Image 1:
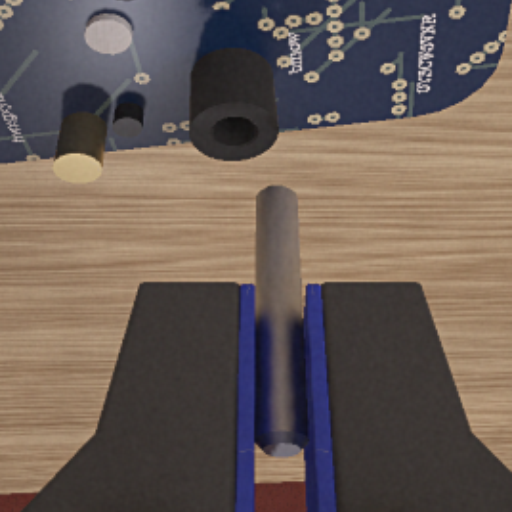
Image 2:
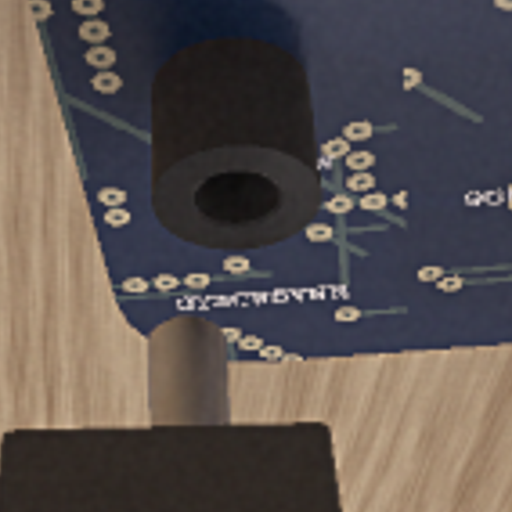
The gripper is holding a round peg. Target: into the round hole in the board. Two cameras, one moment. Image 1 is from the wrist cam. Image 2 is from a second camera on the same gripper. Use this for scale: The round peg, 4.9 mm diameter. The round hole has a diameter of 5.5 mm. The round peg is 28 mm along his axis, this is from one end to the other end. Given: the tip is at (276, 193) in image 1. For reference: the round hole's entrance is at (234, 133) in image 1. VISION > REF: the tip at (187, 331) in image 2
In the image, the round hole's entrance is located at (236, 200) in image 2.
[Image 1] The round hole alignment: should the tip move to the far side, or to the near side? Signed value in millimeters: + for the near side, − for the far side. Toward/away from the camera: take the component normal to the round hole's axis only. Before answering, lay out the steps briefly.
Image 1: tip at (276, 193), round hole at (234, 133)
Image 2: tip at (187, 331), round hole at (236, 200)
Let g be the gap along the axis, d the offset away from image 1's camera, and s the offset to the right in image 1
s ≈ 4.6 mm
In image 1 it looks 7.3 mm out along the axis: 0.76 g + 0.65 d - 0.02 s = 7.3
In image 2 it looks -3.6 mm across the axis (right is positive): -1.0 d = -3.6
Solving: g = 6.6 mm, d = 3.6 mm
Answer: 3.6
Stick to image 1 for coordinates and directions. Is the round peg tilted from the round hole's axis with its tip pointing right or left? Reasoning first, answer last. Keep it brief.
Tip at (276, 193)
20 mm back along its center line: (280, 364)
If it were straight, that would be at (292, 365)
The difference has a component of 12.4 px left
At about 10.25 px/mm, that's 12.4 / 10.25 = 1.2 mm
Its tail end leans asin(1.2 / 20) = 3° that way, so its tip points right
Answer: Right
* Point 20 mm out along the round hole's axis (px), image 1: (240, 286)
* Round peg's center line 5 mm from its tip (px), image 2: (189, 400)
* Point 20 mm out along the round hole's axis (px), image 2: (254, 498)
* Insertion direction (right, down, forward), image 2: [0.00, -0.70, 0.71]
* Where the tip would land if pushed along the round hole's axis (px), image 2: (184, 244)
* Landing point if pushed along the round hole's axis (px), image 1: (272, 149)
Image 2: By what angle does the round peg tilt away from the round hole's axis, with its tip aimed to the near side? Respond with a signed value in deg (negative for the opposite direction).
-3
